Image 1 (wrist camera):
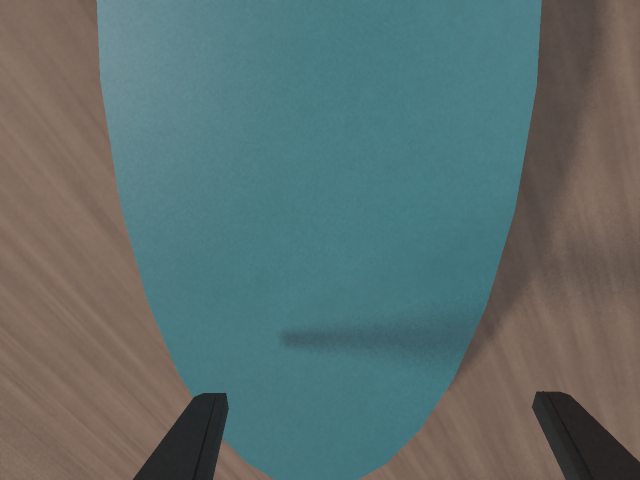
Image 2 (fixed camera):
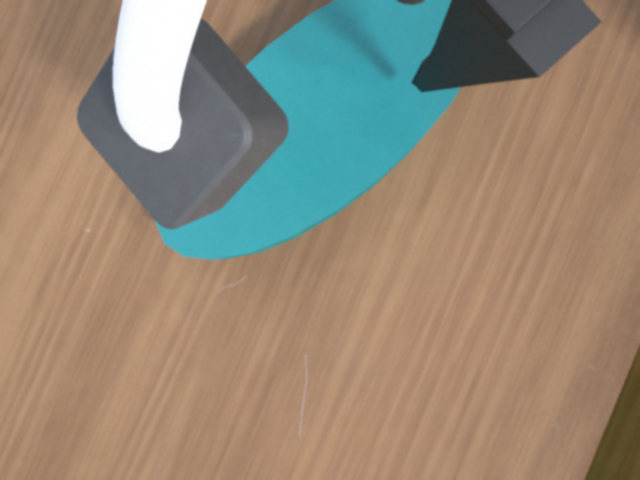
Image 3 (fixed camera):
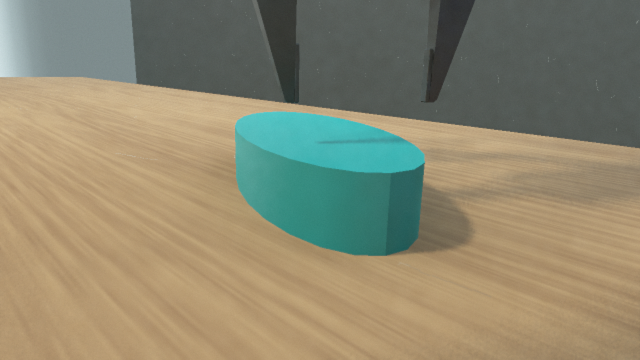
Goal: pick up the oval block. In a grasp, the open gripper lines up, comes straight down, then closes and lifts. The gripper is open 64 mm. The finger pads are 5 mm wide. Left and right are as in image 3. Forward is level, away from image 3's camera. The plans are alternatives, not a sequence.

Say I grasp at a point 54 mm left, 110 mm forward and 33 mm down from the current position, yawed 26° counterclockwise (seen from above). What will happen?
It slips out as the fingers close.

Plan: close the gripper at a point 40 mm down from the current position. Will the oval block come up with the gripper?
No
